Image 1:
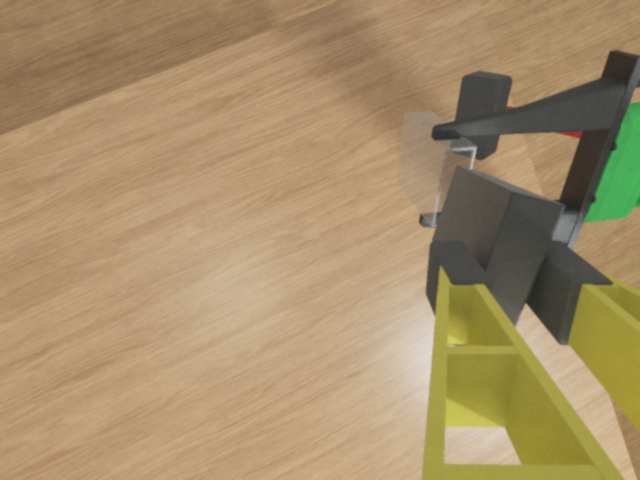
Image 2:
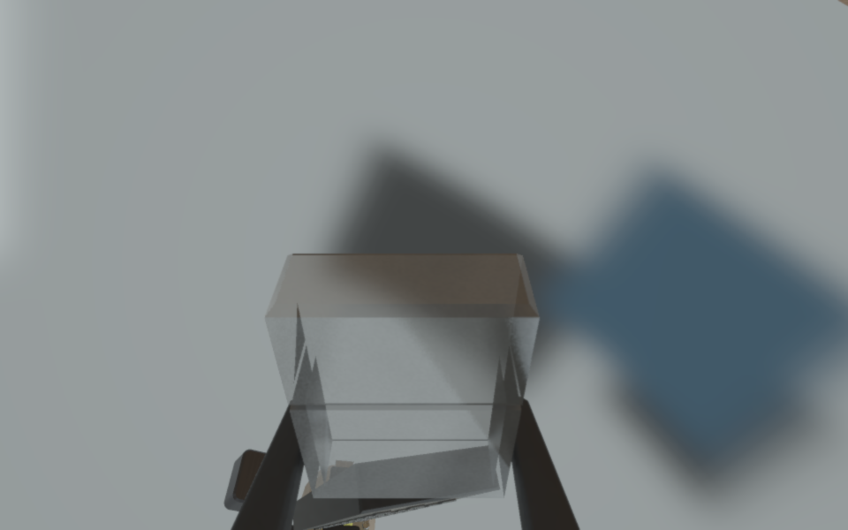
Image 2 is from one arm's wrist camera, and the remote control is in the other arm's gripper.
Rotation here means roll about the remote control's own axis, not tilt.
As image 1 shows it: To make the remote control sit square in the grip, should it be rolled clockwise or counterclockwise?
Counterclockwise
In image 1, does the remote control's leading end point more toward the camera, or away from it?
Away
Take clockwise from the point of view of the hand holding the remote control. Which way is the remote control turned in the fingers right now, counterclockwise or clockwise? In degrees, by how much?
Clockwise, 15°
